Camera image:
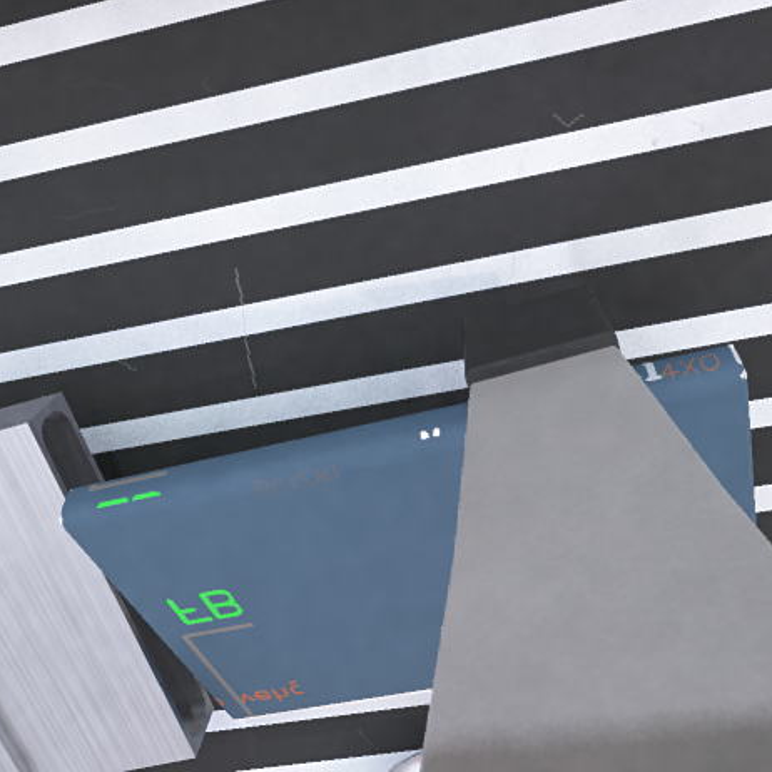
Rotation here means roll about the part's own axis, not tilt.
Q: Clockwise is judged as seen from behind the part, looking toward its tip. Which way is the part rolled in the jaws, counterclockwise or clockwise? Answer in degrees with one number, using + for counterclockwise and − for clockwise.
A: 19

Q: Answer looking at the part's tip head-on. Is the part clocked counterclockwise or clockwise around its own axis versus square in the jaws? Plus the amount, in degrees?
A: clockwise, 19°

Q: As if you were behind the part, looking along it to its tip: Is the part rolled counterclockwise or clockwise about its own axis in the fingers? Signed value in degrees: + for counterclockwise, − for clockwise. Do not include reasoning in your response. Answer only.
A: 19
